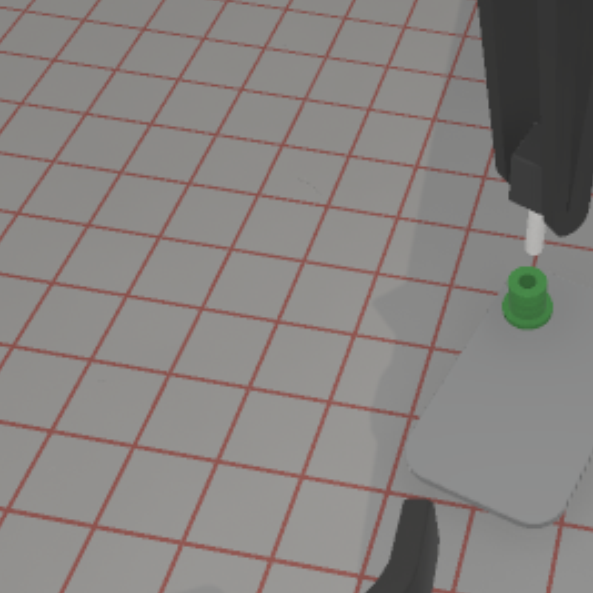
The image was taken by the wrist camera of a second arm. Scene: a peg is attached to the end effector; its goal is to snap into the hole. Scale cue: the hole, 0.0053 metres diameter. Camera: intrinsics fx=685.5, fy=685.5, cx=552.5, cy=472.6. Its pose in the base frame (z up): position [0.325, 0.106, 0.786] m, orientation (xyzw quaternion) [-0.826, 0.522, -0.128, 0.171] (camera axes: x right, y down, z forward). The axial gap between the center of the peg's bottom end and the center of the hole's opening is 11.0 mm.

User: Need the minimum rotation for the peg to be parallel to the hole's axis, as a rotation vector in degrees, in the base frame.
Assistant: [-6, 3, 0]
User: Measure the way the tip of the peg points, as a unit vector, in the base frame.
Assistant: [0.06, 0.11, -0.99]
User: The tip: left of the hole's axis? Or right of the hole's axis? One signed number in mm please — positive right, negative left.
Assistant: 2
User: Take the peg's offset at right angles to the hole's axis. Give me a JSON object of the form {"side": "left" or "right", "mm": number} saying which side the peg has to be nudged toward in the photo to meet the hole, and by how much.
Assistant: {"side": "left", "mm": 2}
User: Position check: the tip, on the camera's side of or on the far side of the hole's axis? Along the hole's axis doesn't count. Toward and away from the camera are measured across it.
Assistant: far side
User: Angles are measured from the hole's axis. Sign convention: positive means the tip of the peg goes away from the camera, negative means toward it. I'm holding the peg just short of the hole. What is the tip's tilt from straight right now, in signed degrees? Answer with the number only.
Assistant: 6
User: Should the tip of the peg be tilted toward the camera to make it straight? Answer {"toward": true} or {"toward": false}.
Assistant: {"toward": true}
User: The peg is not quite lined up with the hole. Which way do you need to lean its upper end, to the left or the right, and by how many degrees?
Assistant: To the left, 4°
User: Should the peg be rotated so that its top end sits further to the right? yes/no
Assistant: no
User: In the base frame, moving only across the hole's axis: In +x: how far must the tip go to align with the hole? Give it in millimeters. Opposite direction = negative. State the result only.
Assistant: -3
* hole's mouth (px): (527, 281)
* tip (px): (533, 247)
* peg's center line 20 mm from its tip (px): (540, 197)
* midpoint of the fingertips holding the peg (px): (541, 203)
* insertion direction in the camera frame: [-0.03, 0.42, 0.91]
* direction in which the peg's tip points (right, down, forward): [-0.11, 0.32, 0.94]
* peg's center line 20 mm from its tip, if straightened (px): (534, 190)
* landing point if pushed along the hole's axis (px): (533, 274)
